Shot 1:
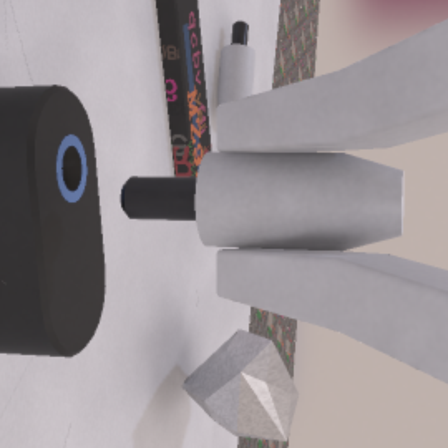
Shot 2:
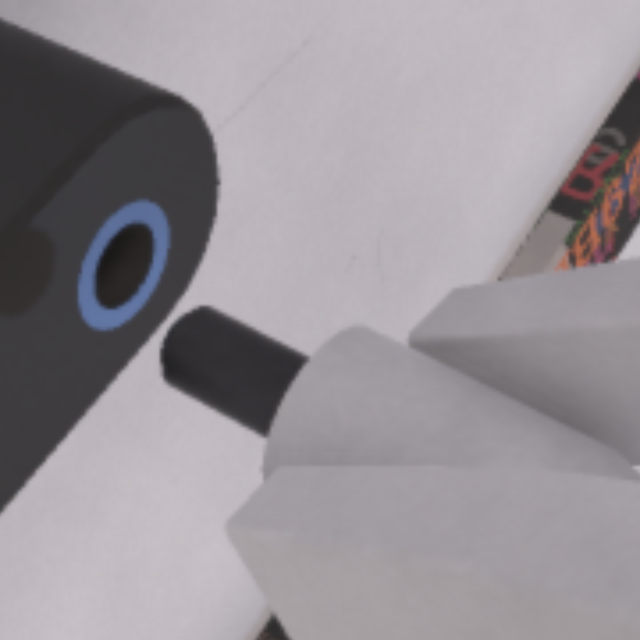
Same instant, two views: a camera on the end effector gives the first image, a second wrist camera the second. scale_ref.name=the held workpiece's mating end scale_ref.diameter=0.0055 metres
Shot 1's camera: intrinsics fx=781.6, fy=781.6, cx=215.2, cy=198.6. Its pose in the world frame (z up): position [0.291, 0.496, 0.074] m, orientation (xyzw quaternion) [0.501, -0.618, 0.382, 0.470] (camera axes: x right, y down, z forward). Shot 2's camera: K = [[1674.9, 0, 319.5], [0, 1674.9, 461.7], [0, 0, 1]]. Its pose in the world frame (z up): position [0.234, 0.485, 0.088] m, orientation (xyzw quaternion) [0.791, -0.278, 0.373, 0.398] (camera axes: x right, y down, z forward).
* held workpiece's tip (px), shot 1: [126, 197]
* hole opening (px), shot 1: [72, 168]
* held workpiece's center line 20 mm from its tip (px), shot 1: [280, 200]
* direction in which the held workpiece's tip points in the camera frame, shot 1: [-0.96, -0.02, 0.26]
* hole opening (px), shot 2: [124, 265]
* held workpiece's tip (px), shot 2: [180, 341]
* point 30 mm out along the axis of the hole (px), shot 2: [523, 461]
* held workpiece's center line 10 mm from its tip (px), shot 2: [310, 410]
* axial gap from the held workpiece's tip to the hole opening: 0.78 cm
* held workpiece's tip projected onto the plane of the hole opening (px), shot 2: [84, 292]
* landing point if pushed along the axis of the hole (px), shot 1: [70, 197]
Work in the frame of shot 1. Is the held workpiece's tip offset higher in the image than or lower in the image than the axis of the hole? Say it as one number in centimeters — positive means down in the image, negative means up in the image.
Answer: 0.38
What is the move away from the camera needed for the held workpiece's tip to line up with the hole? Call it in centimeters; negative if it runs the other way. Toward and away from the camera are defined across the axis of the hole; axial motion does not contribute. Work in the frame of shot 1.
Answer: 0.07
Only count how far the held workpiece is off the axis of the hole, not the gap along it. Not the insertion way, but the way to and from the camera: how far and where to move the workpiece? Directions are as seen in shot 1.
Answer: 0.7 mm farther from the camera
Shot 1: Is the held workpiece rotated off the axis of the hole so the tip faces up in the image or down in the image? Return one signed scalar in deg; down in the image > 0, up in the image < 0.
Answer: -1.2
